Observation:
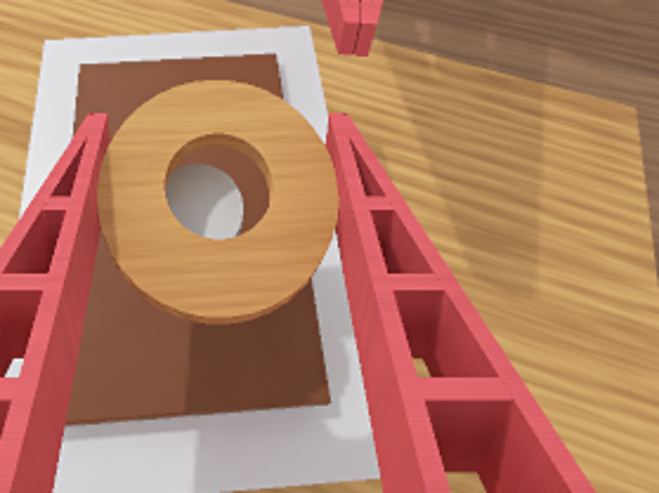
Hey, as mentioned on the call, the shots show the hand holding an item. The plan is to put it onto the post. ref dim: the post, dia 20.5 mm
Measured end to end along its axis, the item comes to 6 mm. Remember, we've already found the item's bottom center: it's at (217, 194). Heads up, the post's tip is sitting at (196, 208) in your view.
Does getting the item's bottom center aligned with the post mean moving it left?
Yes
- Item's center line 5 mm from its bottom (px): (218, 185)
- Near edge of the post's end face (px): (198, 256)
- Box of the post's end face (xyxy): [150, 163, 243, 256]
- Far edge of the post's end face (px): (195, 163)
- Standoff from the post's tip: 8 mm
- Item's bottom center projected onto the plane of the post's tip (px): (217, 207)
